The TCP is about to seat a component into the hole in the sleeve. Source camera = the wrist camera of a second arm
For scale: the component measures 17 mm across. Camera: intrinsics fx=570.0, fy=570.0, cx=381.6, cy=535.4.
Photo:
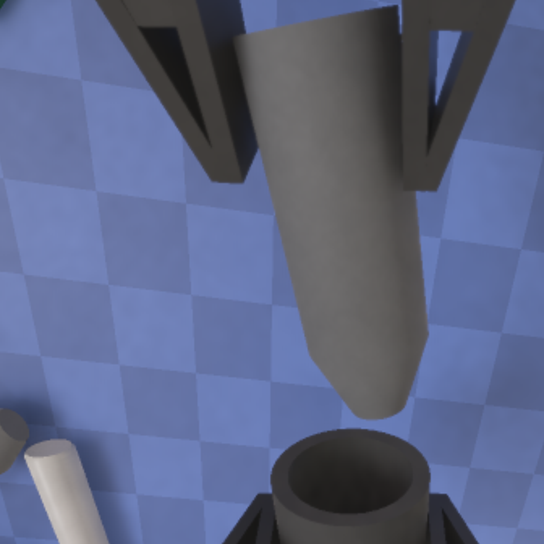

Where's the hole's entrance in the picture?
[350, 472]

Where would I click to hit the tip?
[378, 405]

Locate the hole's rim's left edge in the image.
[288, 473]

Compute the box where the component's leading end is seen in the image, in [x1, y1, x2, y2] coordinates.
[351, 391, 406, 420]

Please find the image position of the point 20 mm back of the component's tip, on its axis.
[355, 267]

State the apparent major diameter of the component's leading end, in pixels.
55

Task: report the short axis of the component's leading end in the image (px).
27

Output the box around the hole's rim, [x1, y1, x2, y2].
[288, 437, 413, 514]

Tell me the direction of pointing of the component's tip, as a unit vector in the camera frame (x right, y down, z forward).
[0.14, 0.73, 0.66]

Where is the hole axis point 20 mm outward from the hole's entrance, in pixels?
[346, 360]

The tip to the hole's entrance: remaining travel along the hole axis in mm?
12.9 mm

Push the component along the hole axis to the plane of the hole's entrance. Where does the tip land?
[378, 473]

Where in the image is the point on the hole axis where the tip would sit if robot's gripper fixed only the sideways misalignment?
[348, 404]

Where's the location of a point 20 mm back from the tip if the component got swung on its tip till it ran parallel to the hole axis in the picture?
[379, 266]

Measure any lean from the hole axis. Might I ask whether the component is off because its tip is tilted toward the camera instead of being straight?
Yes

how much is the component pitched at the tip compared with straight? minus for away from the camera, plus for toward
+2°

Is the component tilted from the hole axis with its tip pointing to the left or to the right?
Right

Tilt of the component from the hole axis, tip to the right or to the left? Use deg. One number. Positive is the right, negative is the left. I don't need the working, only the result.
+9

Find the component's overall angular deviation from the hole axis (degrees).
9
